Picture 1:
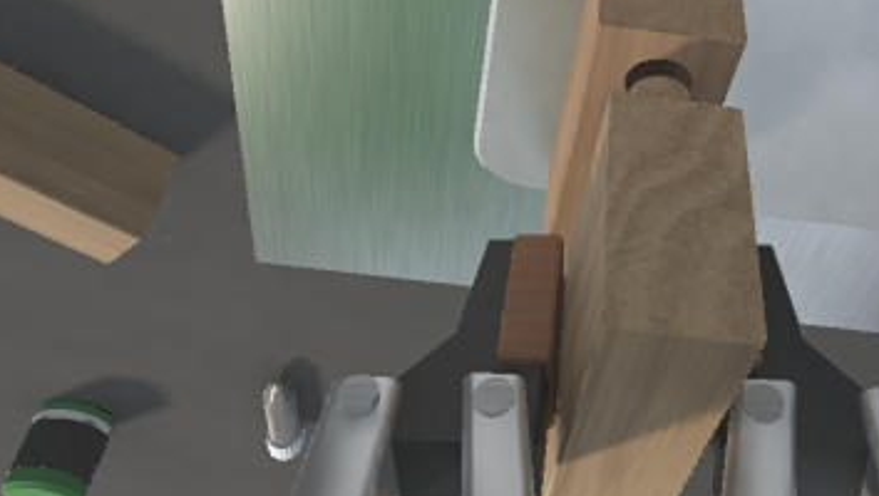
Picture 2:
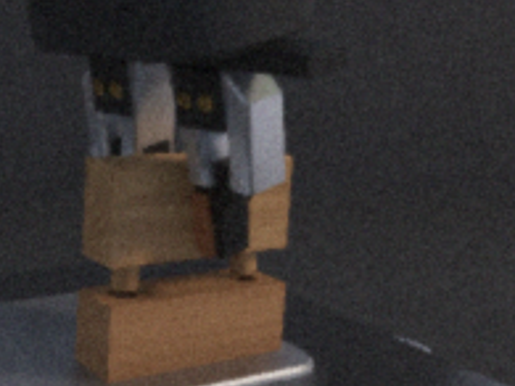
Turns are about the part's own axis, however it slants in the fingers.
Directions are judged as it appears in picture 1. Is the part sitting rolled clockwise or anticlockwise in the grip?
Clockwise

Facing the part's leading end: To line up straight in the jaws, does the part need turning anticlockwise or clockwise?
Clockwise

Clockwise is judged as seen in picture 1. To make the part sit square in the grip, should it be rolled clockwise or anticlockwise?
Anticlockwise

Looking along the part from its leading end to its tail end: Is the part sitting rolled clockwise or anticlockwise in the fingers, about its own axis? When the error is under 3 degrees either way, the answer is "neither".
Anticlockwise
